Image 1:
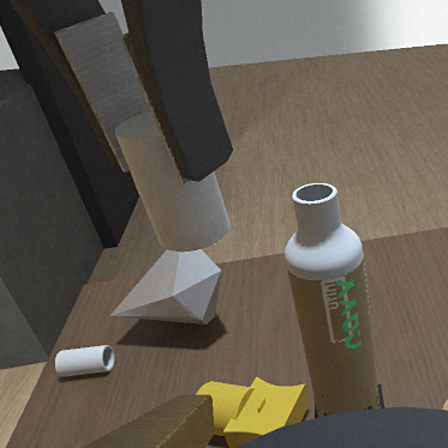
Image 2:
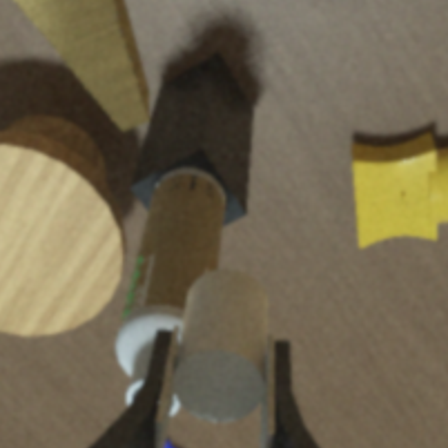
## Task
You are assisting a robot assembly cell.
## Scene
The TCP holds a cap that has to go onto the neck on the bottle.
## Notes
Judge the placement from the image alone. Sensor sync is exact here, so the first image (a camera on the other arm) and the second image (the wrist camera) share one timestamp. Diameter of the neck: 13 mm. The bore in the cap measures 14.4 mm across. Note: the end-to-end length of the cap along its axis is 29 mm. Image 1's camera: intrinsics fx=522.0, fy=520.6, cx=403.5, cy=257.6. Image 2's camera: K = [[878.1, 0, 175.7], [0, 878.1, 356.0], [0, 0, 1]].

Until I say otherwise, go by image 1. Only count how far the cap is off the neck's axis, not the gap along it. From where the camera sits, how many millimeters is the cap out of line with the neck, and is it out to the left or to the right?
33.0 mm, to the left

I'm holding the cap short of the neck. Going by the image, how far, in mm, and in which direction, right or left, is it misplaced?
33.0 mm, left

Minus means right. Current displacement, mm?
33.0 mm

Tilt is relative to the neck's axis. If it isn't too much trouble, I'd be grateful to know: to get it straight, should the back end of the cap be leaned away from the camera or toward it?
Away

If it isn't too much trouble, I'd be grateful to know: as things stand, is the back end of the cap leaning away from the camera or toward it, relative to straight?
Toward

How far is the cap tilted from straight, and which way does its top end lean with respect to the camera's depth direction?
2 degrees, top end toward the camera

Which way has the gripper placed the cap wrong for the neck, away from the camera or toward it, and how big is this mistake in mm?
Toward the camera, 10.8 mm.

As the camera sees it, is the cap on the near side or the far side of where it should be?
the near side
